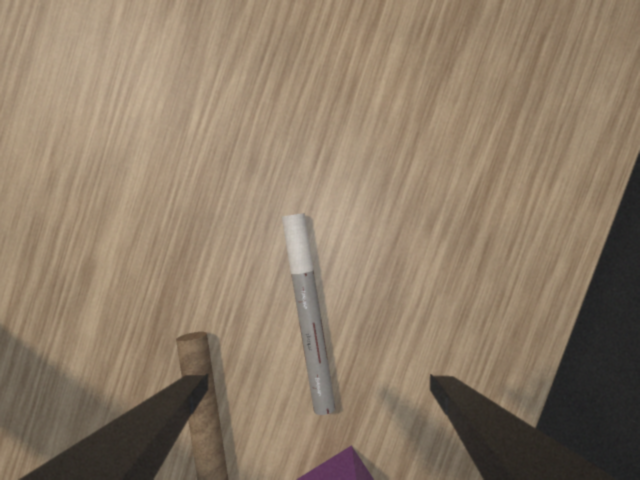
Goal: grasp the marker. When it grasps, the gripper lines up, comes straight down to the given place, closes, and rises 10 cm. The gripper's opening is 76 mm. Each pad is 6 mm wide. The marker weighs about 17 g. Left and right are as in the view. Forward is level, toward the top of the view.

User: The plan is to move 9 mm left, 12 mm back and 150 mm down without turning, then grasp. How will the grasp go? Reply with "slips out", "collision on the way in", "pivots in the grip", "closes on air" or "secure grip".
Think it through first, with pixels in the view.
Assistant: Open fingertips: (253, 312) and (361, 313)
Their height above the table: 6 mm
Way in: clear.
The fingers overlap it by 10 mm from their tips.
Width at the pads: 16 mm
Once gripped, the pads press on it about 10° from head-on.
Weight: about 17 g
Center of mass: (309, 313), 0 mm horizontally from the middle of where it's gripped
The pads can hold that.
Answer: secure grip

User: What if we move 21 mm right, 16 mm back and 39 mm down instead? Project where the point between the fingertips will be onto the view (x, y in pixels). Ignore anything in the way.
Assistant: (366, 380)

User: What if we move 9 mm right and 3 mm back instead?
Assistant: (345, 390)
